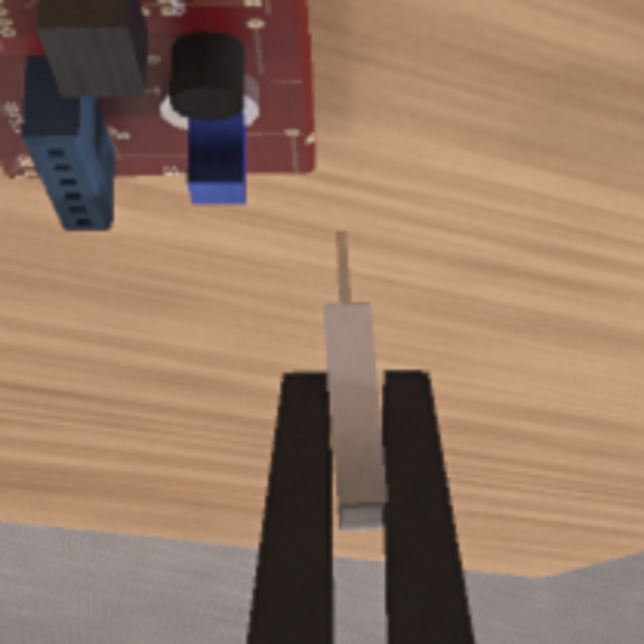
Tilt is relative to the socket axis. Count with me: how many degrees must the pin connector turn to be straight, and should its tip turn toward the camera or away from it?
5 degrees, away from the camera.
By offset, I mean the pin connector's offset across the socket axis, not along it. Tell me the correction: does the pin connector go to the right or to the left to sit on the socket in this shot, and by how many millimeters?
To the left, 20.8 millimeters
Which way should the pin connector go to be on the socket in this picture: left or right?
left
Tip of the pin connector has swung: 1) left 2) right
1
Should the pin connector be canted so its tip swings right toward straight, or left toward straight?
Right
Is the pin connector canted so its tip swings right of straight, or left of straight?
Left
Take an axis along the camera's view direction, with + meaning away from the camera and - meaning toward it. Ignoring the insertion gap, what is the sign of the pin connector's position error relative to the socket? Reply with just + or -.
+
